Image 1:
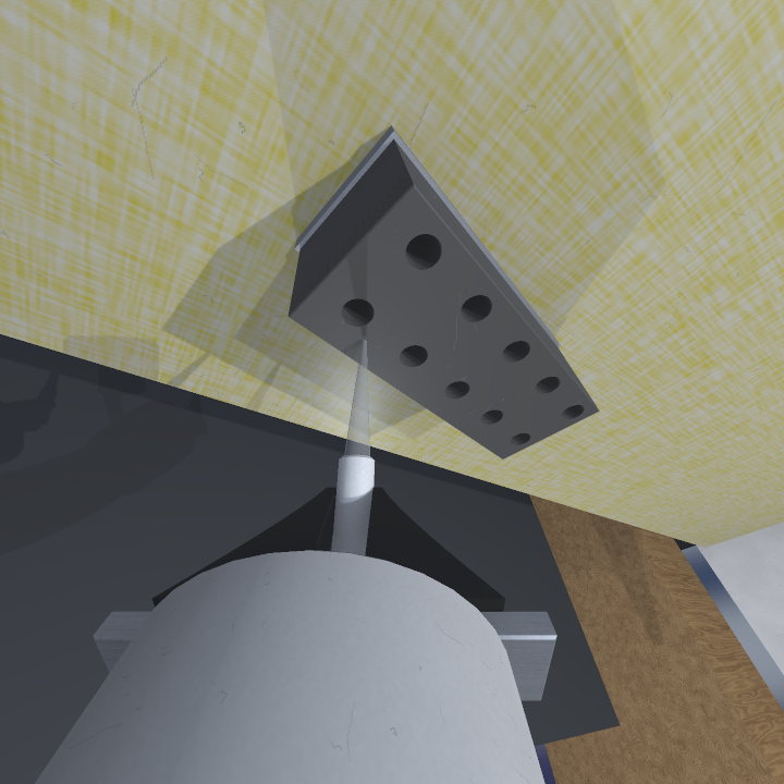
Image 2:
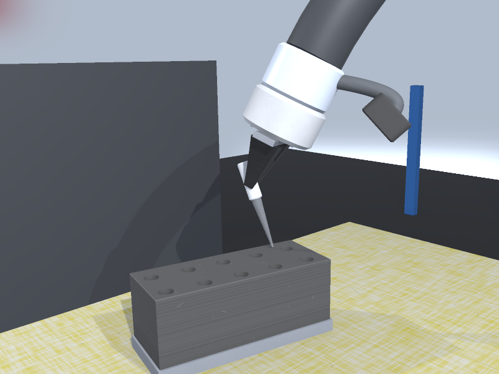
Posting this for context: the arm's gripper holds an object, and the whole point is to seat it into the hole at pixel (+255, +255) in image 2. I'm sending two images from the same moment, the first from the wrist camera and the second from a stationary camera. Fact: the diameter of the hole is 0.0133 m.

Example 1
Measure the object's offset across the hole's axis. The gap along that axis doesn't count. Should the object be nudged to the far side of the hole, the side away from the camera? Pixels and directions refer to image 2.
No
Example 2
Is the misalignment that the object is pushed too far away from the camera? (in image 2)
Yes
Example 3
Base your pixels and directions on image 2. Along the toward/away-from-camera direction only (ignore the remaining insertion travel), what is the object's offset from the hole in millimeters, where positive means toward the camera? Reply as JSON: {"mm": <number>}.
{"mm": -19}
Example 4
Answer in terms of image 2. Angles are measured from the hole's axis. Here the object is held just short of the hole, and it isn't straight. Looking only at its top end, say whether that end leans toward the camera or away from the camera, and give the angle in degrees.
Away from the camera, 11.5°
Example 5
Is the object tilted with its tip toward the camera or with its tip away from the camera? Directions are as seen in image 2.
It's tilted 11.5° with its tip toward the camera.
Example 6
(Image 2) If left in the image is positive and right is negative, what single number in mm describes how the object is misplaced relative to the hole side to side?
-17 mm
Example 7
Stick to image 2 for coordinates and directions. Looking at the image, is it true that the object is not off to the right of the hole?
No
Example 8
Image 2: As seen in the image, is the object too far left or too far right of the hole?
Too far right
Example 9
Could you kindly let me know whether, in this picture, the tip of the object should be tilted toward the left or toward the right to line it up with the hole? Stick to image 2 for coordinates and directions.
The tip should be tilted toward the left.
